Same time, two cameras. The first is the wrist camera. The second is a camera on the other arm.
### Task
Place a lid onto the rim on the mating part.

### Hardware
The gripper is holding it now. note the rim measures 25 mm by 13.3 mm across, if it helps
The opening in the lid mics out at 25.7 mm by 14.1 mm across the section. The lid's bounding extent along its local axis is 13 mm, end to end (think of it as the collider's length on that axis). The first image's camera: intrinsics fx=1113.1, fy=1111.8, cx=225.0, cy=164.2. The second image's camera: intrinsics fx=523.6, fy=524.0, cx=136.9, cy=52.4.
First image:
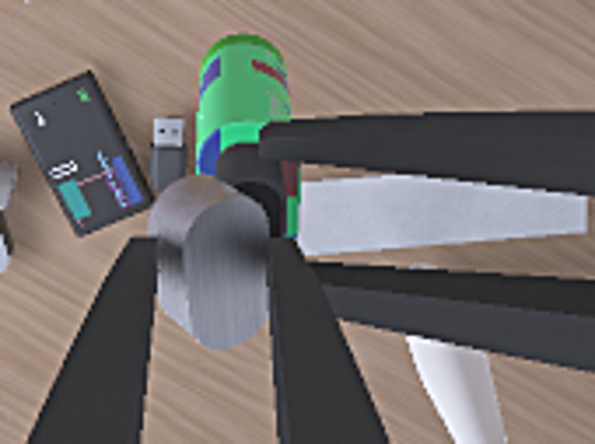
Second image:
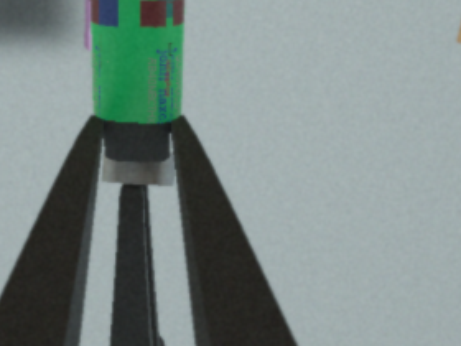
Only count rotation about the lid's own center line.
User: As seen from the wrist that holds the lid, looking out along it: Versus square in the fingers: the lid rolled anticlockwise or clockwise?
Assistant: anticlockwise

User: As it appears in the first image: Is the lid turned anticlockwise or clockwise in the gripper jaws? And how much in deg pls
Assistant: anticlockwise, 7 degrees

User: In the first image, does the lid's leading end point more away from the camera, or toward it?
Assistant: away
